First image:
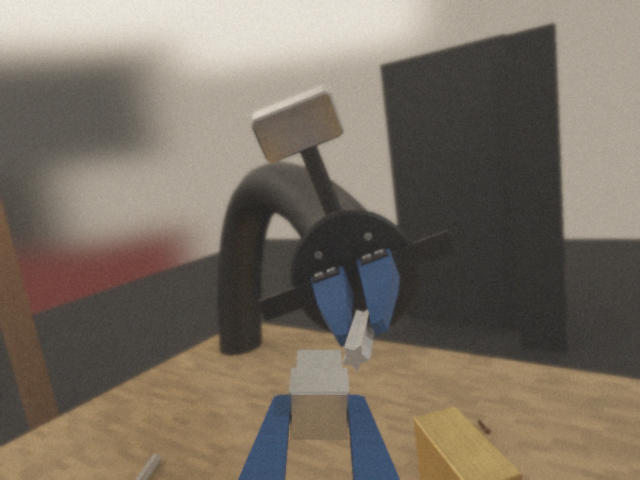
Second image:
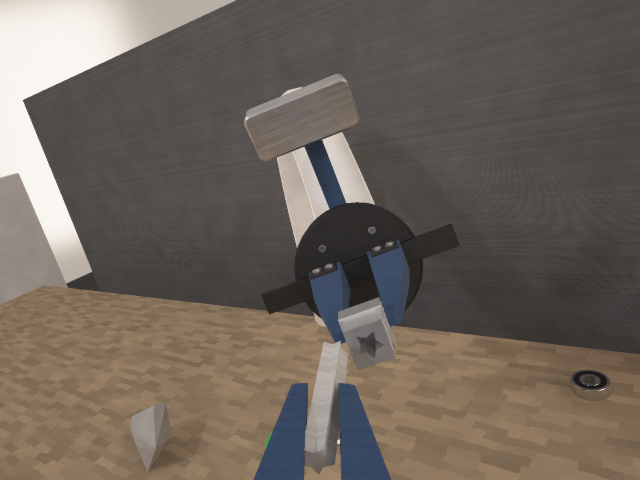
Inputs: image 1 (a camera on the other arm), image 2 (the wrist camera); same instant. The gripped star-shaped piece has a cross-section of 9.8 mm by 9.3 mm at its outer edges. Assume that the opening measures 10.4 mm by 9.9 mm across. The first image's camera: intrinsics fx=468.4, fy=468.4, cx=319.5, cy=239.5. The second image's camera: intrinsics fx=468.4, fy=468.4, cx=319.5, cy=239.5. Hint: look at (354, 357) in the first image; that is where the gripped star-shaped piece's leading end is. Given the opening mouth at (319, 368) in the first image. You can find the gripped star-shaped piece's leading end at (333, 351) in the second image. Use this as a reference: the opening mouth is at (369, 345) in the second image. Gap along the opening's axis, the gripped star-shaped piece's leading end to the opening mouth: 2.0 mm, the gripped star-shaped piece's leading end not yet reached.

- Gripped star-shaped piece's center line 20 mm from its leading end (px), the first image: (359, 338)
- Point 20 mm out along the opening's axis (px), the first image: (319, 337)
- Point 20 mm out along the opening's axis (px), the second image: (372, 367)
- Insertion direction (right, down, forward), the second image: [0.05, -0.14, 0.99]
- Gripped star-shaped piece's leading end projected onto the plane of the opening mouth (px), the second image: (334, 348)
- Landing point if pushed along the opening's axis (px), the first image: (355, 361)
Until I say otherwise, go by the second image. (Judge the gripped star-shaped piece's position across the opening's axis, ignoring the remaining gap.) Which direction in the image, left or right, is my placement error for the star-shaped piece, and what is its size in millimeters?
Left, 13 mm
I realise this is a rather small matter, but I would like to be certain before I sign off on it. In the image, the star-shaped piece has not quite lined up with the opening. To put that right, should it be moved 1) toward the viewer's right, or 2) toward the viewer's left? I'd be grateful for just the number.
1
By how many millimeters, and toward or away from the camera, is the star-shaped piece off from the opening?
1 mm away from the camera.
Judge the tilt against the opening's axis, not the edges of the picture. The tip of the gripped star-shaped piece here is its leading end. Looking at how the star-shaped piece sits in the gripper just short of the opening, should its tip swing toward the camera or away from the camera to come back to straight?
Its tip should swing 16° away from the camera.
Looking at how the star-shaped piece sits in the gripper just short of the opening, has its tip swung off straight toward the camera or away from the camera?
Its tip has swung 16° toward the camera.
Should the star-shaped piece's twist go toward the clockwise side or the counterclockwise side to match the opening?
counterclockwise
